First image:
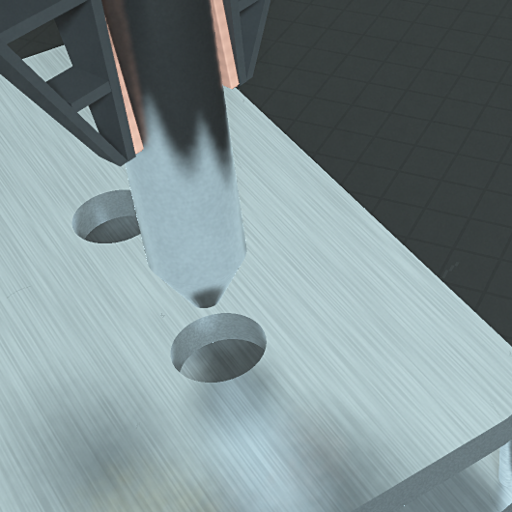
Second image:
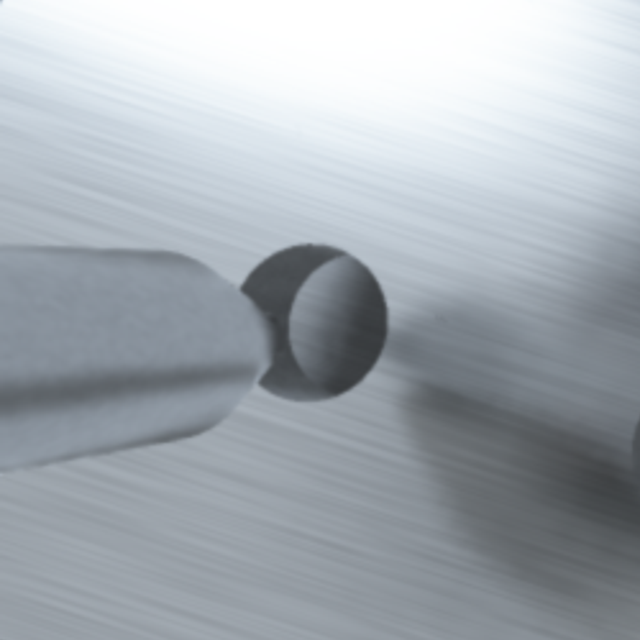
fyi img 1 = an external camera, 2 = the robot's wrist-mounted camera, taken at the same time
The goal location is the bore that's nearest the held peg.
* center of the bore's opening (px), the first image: (218, 346)
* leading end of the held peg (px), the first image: (205, 299)
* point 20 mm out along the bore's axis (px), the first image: (198, 271)
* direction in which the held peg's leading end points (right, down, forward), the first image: [-0.02, 0.75, 0.67]
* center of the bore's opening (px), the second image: (309, 322)
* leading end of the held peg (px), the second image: (259, 338)
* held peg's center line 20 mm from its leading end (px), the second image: (43, 354)
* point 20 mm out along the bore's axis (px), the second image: (124, 312)
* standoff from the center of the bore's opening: 9.5 mm
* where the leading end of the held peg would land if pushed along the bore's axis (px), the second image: (334, 340)
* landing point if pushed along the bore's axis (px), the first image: (215, 333)
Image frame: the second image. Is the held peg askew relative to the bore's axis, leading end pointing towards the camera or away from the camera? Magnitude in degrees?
away, 2°
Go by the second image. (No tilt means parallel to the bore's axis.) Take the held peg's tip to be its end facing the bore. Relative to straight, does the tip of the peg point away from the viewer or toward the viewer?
away
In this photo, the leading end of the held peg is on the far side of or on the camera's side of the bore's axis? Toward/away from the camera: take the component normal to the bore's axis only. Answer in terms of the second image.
camera's side
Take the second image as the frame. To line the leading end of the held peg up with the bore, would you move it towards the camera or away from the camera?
away
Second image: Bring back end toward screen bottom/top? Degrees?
Toward screen top, 6°
